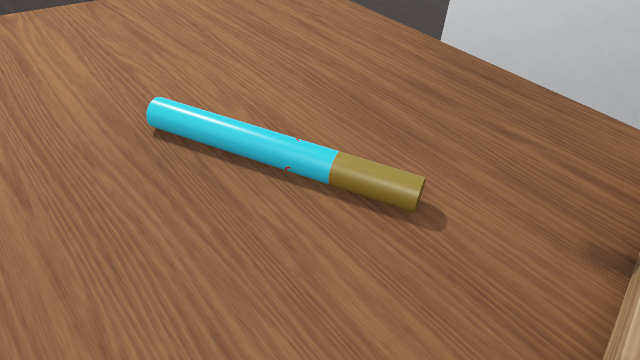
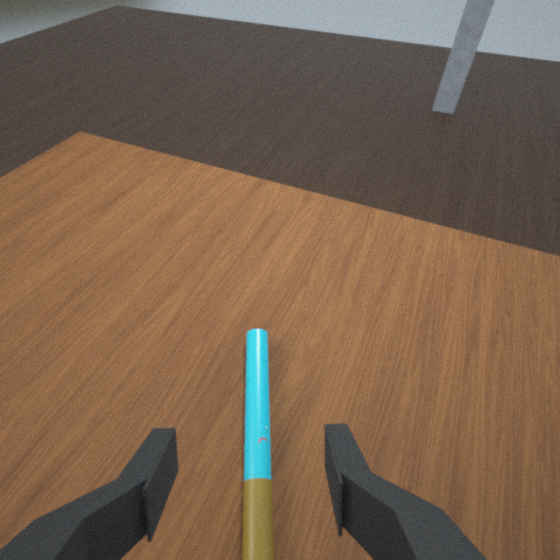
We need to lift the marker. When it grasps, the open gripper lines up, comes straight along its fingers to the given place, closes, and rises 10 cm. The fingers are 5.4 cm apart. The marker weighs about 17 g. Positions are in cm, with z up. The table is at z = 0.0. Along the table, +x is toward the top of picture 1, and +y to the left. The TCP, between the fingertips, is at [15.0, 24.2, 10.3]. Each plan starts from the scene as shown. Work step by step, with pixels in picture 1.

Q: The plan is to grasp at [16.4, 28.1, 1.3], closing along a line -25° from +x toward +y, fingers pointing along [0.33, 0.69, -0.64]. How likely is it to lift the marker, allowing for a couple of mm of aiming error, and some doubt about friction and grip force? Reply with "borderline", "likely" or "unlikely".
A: Open fingertips: [235, 170] and [293, 114]
Their height above the table: 1.3 cm
Way in: clear.
The fingers overlap it by 1.5 cm from their tips.
Width at the pads: 1.5 cm
Once gripped, the pads press on it head-on.
Weight: about 17 g
Center of mass: [277, 150]
The pads can hold that.
Answer: likely

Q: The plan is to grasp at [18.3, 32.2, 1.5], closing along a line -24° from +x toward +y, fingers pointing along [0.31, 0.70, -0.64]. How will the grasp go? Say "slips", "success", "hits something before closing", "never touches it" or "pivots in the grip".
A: Open fingertips: [151, 137] and [218, 88]
Their height above the table: 1.5 cm
Way in: clear.
The fingers overlap it by 1.2 cm from their tips.
Width at the pads: 1.5 cm
Once gripped, the pads press on it about 5° from head-on.
Weight: about 17 g
Center of mass: [277, 150]
The pads can hold that.
Answer: success
